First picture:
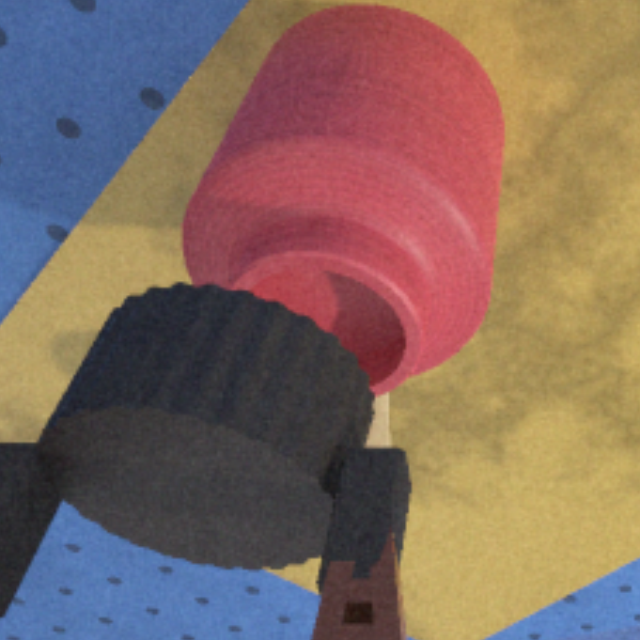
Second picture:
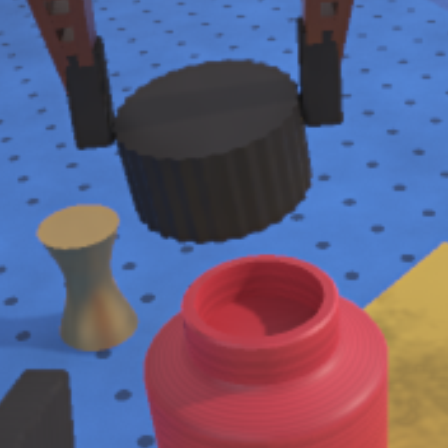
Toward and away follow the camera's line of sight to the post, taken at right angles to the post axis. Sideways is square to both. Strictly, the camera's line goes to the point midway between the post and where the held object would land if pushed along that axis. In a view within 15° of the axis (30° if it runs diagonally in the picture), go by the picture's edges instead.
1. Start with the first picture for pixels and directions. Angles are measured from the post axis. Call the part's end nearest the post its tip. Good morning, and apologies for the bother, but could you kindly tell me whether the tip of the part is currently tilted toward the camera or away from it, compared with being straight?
Toward
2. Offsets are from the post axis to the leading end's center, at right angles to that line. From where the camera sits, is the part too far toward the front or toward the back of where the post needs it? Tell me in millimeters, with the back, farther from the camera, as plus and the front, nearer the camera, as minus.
-9.0 mm
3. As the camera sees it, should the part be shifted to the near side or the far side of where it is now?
the far side
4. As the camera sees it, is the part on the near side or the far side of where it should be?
the near side
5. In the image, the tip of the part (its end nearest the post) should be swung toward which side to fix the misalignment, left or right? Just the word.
left
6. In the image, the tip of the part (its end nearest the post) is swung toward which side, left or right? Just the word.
right
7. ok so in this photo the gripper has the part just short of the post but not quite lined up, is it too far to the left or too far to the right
too far to the left
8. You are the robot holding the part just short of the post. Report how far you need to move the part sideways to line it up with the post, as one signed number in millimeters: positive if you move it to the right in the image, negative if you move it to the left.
+11.1 mm
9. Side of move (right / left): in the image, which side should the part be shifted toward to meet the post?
Right
